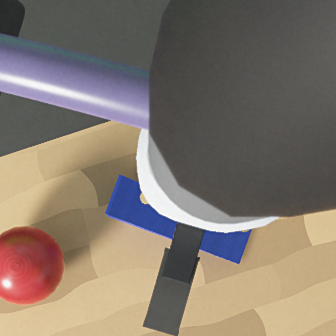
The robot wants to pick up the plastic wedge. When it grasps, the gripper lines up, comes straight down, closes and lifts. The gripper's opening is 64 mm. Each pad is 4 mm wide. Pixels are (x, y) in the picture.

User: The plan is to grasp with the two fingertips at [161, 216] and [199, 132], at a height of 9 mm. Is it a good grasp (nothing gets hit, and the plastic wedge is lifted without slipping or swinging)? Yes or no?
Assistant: No
